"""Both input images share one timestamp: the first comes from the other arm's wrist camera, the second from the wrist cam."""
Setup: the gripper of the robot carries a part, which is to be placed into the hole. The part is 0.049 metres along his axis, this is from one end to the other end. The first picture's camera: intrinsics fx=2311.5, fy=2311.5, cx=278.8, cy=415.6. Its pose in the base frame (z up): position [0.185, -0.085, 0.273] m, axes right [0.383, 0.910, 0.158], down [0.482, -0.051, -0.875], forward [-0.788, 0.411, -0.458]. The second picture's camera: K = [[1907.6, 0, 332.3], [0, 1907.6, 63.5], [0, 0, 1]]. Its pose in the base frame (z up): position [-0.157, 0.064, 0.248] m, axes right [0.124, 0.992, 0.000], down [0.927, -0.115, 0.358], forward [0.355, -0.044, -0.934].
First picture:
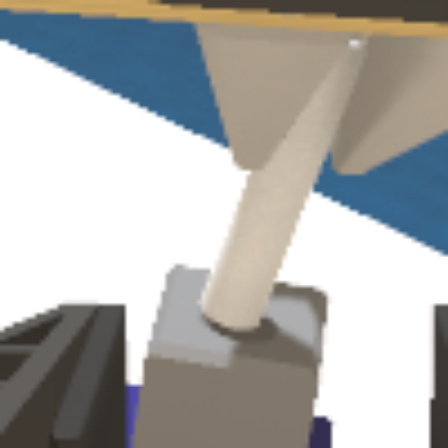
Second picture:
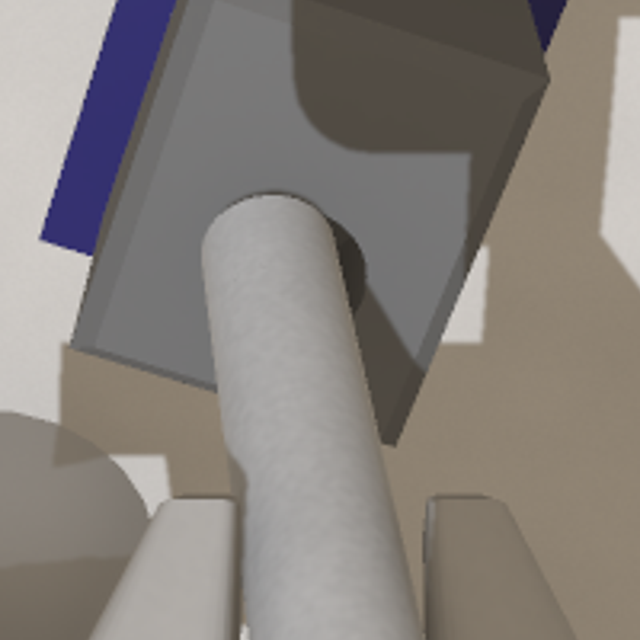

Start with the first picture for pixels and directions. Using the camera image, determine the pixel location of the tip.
(230, 310)

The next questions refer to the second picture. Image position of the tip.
(267, 250)

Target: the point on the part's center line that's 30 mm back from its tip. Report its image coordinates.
(321, 556)

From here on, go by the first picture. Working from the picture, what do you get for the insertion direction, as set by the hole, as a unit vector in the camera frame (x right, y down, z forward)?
[-0.16, 0.87, 0.46]

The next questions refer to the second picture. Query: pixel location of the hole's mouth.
(290, 277)

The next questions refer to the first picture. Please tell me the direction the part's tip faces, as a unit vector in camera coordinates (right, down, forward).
[-0.32, 0.78, 0.54]

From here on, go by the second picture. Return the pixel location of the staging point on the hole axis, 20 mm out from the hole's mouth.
(284, 426)

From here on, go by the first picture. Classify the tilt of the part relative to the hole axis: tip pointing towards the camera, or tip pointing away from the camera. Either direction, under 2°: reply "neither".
away

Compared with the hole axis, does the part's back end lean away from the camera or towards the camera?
towards

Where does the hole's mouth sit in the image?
(243, 325)

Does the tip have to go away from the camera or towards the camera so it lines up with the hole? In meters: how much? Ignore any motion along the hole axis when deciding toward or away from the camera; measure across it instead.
towards, 0.002 m

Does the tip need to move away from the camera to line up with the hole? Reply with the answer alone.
no

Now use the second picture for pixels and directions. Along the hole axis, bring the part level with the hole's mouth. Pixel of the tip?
(268, 243)

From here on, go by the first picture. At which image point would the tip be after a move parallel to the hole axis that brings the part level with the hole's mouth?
(229, 317)

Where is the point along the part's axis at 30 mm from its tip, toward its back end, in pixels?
(295, 142)

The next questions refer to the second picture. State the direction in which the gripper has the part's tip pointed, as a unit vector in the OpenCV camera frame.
[-0.13, -0.50, 0.86]

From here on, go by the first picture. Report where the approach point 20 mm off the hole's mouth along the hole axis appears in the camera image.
(264, 202)

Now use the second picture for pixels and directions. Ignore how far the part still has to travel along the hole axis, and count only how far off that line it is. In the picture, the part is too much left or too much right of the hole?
Too much left
